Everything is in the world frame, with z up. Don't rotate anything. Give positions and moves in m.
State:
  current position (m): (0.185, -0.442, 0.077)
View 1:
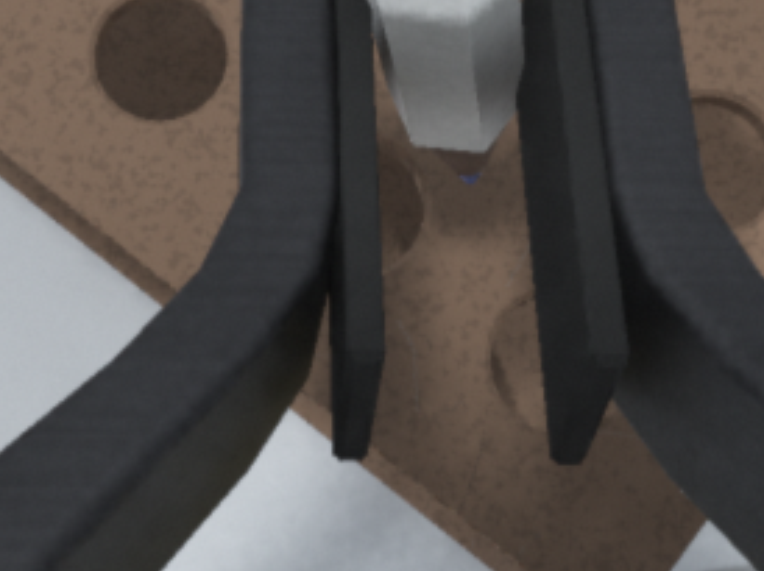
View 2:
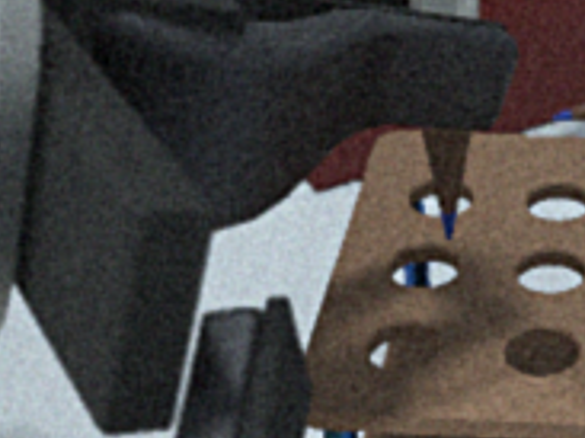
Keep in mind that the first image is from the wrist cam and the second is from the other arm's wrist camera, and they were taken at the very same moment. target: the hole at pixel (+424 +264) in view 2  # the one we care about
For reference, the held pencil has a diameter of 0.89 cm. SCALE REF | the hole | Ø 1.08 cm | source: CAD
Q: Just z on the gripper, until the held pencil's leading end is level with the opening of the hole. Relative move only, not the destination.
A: (0.000, 0.000, -0.009)
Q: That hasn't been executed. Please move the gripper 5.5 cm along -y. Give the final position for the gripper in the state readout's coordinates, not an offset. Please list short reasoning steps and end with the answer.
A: Now at (0.185, -0.442, 0.077)
Move by (0.000, -0.055, 0.000)
x: 0.185 + 0.000 = 0.185
y: -0.442 - 0.055 = -0.497
z: 0.077 + 0.000 = 0.077
Answer: (0.185, -0.497, 0.077)
